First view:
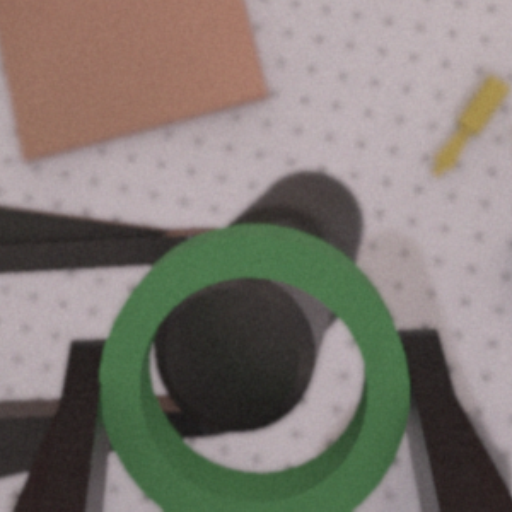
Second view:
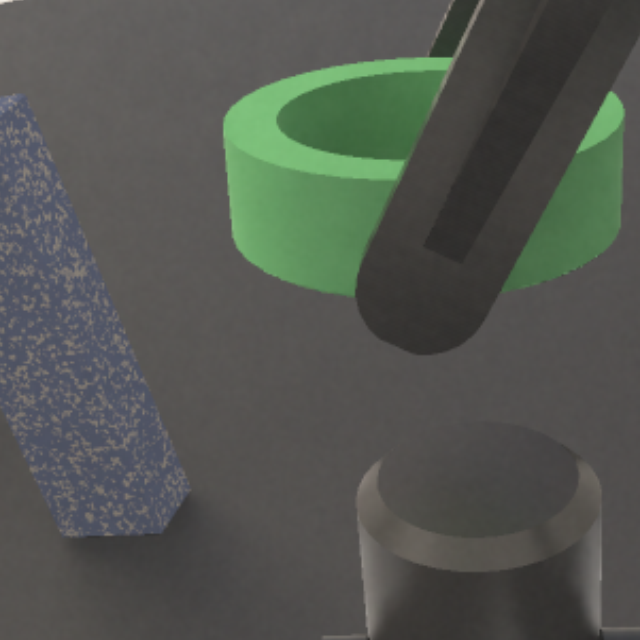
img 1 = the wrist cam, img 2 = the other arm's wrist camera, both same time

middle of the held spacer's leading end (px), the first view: (256, 367)
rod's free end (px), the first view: (231, 355)
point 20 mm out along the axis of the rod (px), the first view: (208, 394)
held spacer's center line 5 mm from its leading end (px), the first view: (254, 378)
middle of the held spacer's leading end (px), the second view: (425, 222)
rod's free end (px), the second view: (477, 476)
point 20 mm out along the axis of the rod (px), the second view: (469, 275)
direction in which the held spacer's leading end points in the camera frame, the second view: [0.04, 0.90, 0.44]
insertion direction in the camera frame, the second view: [0.06, 0.86, 0.50]
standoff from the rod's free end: 2.21 cm
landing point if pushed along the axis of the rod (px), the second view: (438, 439)
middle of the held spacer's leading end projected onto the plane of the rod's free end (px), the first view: (275, 327)

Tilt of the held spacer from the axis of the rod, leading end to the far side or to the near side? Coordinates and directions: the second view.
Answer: near side

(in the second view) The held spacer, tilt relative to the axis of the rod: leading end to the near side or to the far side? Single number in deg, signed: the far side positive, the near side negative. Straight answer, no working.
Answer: -4

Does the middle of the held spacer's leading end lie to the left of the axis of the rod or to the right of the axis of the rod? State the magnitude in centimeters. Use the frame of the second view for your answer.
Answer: 0.34 cm left

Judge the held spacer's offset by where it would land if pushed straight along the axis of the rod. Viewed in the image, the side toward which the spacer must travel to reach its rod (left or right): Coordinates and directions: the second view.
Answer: Right

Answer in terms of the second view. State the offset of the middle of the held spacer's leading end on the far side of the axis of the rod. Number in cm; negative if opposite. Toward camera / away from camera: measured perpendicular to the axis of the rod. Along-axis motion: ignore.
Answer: +0.61

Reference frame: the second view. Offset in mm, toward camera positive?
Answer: -6.1 mm

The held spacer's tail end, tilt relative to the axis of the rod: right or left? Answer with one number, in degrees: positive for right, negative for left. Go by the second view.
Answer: +1
